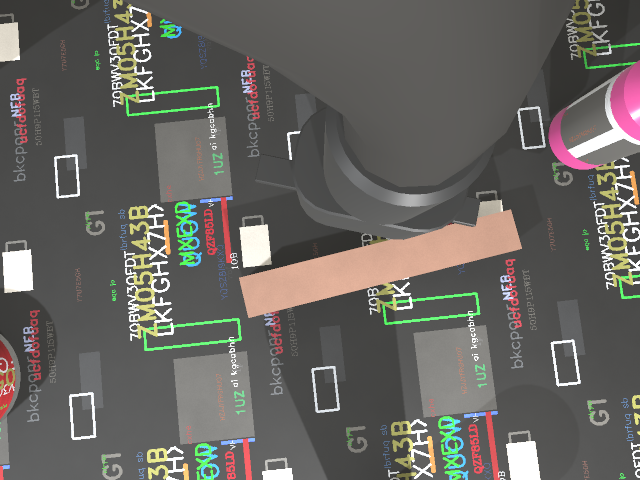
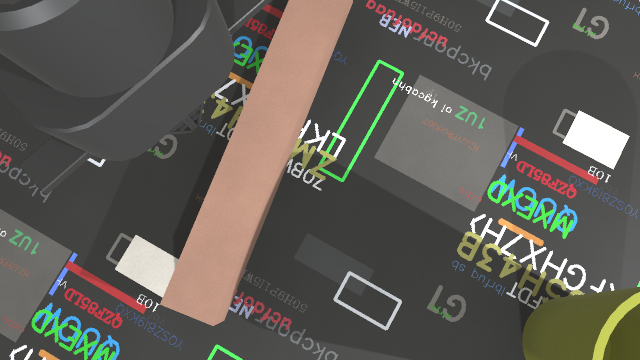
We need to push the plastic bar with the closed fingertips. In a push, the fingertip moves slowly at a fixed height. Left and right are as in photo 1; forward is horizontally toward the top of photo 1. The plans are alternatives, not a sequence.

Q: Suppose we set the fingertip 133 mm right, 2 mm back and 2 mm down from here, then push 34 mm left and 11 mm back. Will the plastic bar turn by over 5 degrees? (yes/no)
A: no

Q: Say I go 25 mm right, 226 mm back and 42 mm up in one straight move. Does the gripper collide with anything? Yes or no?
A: Yes
